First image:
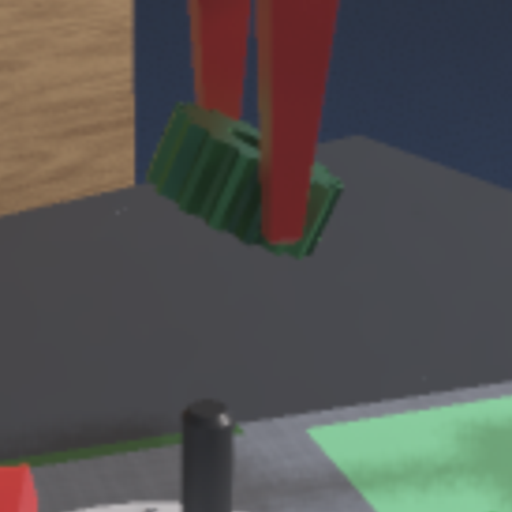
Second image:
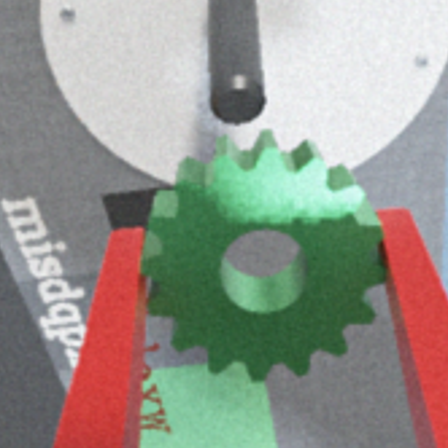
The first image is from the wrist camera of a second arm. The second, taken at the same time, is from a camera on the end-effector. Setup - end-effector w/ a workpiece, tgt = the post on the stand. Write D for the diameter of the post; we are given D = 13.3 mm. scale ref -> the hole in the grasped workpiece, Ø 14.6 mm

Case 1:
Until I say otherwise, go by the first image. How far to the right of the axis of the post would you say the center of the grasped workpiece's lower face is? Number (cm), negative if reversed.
0.40

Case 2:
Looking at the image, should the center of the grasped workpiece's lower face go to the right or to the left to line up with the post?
left

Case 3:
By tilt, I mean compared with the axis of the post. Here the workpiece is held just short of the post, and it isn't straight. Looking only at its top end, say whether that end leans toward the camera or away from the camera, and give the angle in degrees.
Away from the camera, 6.5°

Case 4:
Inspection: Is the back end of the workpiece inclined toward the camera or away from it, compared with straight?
The back end is inclined 6.5° away from the camera.

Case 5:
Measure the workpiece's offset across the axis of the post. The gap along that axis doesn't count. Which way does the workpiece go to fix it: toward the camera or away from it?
Away from the camera, 1.5 mm.

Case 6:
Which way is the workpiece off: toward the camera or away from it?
Toward the camera, 1.5 mm.

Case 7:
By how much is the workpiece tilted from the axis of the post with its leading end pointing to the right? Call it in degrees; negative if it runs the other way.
-23.1

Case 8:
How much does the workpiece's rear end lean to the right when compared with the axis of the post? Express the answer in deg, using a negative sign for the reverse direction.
23.1
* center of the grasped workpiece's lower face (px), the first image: (229, 214)
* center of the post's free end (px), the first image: (208, 408)
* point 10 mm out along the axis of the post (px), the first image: (208, 371)
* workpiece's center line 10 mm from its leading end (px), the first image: (248, 173)
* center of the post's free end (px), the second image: (238, 106)
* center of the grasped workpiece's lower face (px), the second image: (260, 240)
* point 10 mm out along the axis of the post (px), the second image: (239, 131)
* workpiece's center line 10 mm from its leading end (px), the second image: (262, 258)
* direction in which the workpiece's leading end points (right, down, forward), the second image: [-0.02, -0.35, 0.93]
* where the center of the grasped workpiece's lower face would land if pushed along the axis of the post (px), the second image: (248, 92)
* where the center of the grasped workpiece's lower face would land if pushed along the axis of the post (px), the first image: (224, 411)
